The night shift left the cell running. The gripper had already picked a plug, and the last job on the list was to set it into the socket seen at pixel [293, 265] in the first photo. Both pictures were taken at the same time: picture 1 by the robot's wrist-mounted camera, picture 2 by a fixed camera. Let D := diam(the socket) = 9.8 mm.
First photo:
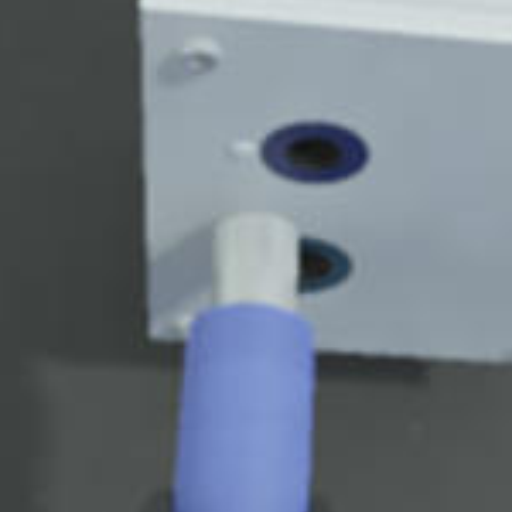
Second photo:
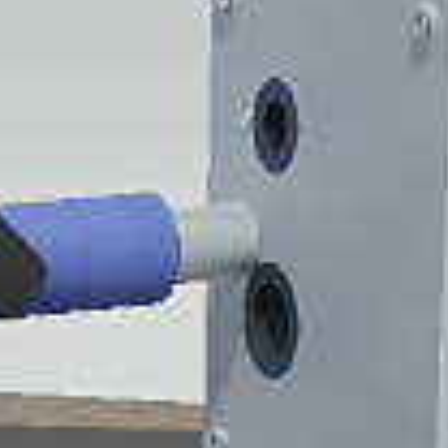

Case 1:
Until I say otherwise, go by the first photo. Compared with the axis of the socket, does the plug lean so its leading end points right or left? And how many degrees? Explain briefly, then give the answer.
Leading end at (257, 223)
30 mm back along its center line: (243, 465)
If it were straight, that would be at (246, 463)
The difference has a component of 3.4 px left
At about 9.3 px/mm, that's 3.4 / 9.3 = 0.4 mm
Its rear end leans asin(0.4 / 30) = 1° that way, so its leading end points right
=> Right, 1°
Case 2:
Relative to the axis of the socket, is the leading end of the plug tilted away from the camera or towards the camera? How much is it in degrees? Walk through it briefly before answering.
If it were straight, the plug would be seen about 59° from end-on
It's seen about 60° from end-on
Its rear end leans 60 - 59 = 1° away from the camera, so its leading end points towards the camera
=> Towards, 1°
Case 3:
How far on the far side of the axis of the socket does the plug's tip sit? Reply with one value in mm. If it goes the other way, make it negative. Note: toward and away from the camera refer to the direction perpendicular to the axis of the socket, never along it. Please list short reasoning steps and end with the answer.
The first photo: leading end at (257, 223), socket at (293, 265)
The second photo: leading end at (251, 239), socket at (270, 321)
Let g be the gap along the axis, d the offset away from the first photo's camera, and s the offset to the right in the first photo
s ≈ -4.5 mm
In the first photo it looks -4.8 mm out along the axis: 0.87 g + 0.49 d + 0.01 s = -4.8
In the second photo it looks -10.6 mm across the axis (down is positive): 0.99 d + 0.12 s = -10.6
Solving: g = 0.3 mm, d = -10.2 mm
=> -10.2
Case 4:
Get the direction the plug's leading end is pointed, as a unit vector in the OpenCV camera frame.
[0.03, -0.92, 0.39]
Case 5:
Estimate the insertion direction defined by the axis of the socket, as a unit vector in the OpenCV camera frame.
[0.02, -0.91, 0.41]
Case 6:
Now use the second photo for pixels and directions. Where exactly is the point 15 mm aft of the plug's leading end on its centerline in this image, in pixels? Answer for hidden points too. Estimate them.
(147, 248)
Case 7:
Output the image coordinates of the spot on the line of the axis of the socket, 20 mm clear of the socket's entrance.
(131, 331)
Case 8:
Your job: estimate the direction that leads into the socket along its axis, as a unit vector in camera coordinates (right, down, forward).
[0.91, -0.15, 0.39]
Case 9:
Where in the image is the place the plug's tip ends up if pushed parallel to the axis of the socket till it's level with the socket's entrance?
(253, 238)
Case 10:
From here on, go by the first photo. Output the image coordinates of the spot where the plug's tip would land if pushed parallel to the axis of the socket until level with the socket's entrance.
(258, 221)
